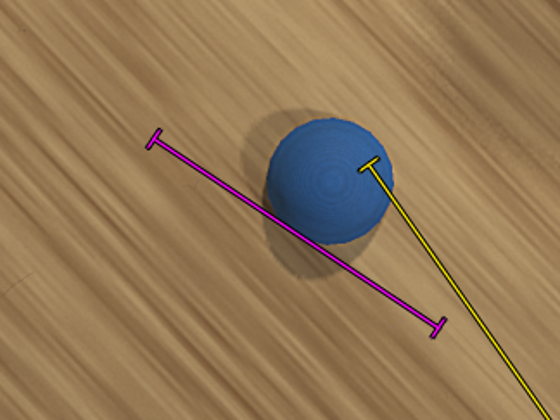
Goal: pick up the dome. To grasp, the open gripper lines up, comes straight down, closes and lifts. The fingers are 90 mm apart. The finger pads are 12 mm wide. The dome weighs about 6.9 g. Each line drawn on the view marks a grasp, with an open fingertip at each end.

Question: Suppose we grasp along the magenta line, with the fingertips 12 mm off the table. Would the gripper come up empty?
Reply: Yes
